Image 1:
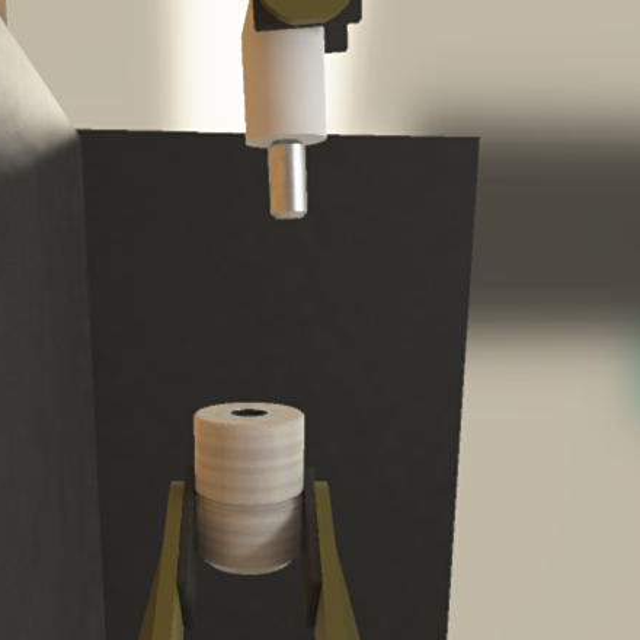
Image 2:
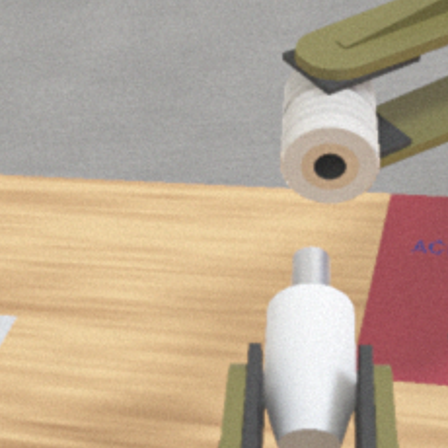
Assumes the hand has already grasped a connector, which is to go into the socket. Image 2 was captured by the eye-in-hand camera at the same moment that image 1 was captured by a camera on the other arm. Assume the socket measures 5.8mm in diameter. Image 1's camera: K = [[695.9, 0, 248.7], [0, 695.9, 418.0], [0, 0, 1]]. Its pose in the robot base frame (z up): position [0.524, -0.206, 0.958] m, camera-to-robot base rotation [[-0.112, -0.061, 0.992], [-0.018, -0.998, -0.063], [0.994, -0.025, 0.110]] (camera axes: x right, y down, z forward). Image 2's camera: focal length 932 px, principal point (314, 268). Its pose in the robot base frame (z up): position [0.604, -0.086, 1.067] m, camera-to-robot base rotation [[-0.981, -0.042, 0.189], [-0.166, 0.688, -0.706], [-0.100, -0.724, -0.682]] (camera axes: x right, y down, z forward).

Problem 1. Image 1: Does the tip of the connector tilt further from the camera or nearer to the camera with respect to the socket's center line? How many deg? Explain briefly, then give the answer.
If it were straight, the connector would be seen about 93° from end-on
It's seen about 93° from end-on
Its back end leans 93 - 93 = 0°
Answer: 0°

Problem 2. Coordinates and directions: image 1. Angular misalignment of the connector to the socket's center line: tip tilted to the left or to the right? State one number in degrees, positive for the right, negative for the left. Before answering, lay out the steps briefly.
Tip at (289, 218)
20 mm back along its center line: (283, 75)
If it were straight, that would be at (290, 75)
The difference has a component of 7.5 px to the left
At about 6.9 px/mm, that's 7.5 / 6.9 = 1.1 mm
Its back end leans asin(1.1 / 20) = 3° that way, so its tip points to the right
Answer: +3

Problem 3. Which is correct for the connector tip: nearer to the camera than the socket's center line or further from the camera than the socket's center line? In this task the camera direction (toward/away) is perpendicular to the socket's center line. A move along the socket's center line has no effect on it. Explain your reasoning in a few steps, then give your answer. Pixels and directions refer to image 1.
Image 1: tip at (289, 218), socket at (249, 413)
Image 2: tip at (311, 256), socket at (329, 166)
Let g be the gap along the axis, d the offset away from image 1's camera, and s the offset to the right in image 1
s ≈ 6.0 mm
In image 1 it looks 29.5 mm out along the axis: 0.98 g + 0.21 d - 0.01 s = 29.5
In image 2 it looks -2.8 mm across the axis (right is positive): -1.0 d + 0.06 s = -2.8
Solving: g = 29.5 mm, d = 3.2 mm
Answer: Further

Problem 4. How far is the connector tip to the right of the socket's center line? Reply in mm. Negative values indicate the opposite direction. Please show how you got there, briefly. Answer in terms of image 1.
Tip at (289, 218), socket at (249, 413)
Gap along the axis ≈ 29.5 mm
Pushed straight in, it lands at (286, 409)
Its miss has a component of 37.7 px to the right
Scale that way ≈ 6.31 px/mm
Offset = 37.7 / 6.31 = 6.0 mm
Answer: +6.0

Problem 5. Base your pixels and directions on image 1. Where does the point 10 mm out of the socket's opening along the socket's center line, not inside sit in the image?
(249, 349)

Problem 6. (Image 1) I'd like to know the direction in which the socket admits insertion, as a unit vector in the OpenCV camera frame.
[0.00, 0.98, 0.22]

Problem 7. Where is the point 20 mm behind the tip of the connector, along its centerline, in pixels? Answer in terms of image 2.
(310, 365)

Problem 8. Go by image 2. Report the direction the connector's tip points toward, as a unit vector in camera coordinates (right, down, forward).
[0.00, -0.72, 0.69]

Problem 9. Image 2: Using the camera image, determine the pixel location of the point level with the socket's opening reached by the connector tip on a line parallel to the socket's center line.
(313, 137)
